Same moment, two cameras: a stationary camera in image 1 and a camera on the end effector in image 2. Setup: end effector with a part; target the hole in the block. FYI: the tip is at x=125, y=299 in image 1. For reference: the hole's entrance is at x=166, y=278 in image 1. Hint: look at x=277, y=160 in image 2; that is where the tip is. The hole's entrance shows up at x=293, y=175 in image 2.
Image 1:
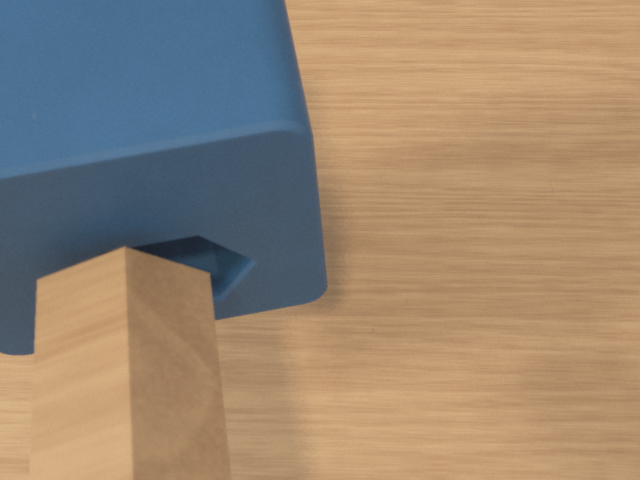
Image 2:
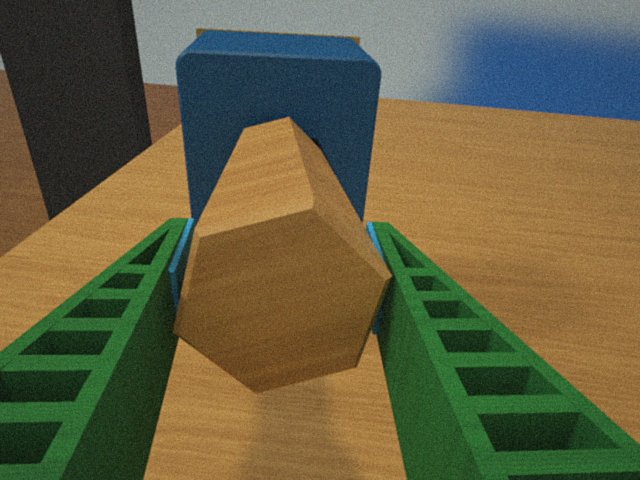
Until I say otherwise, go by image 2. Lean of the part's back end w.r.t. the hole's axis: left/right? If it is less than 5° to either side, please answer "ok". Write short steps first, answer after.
Tip at x=277, y=160
50 mm back along its center line: x=278, y=188
If it were straight, that would be at x=278, y=211
The difference has a component of 1.7 px right
At about 2.79 px/mm, that's 1.7 / 2.79 = 0.6 mm
Its back end leans asin(0.6 / 50) = 1° that way, so its tip points left
Answer: ok

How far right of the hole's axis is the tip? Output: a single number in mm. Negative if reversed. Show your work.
Tip at x=277, y=160, hole at x=293, y=175
Gap along the axis ≈ 8.0 mm
Pushed straight in, it lands at x=277, y=154
Its miss has a component of 14.6 px left
Scale that way ≈ 2.08 px/mm
Offset = 14.6 / 2.08 = 7.0 mm
Answer: -7.0

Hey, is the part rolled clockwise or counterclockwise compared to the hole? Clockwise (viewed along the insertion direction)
Counterclockwise

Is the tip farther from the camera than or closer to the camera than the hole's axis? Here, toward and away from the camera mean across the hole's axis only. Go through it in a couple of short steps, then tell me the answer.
Image 2: tip at x=277, y=160, hole at x=293, y=175
Image 1: tip at x=125, y=299, hole at x=166, y=278
Let g be the gap along the axis, d the offset away from image 2's camera, and s the offset to the right in image 2
s ≈ -7.0 mm
In image 2 it looks -7.1 mm out along the axis: 0.4 g + 0.92 d + 0.04 s = -7.1
In image 1 it looks 3.5 mm out along the axis: 0.91 g + 0.41 d - 0.1 s = 3.5
Solving: g = 8.0 mm, d = -10.9 mm
Answer: Closer

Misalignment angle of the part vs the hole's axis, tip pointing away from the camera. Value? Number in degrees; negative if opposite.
10

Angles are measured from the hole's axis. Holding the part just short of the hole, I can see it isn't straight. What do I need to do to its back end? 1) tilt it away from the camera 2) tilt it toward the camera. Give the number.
1
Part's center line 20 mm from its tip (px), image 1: x=128, y=379
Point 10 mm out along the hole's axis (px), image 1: x=171, y=317
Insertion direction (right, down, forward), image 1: [-0.18, -0.88, 0.44]
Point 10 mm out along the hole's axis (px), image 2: x=293, y=183
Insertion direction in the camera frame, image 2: [-0.09, -0.52, 0.85]
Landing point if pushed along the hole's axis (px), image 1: x=123, y=266

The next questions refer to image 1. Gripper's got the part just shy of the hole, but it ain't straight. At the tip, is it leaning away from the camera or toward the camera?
Away

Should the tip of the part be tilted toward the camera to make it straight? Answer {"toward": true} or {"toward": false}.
{"toward": true}
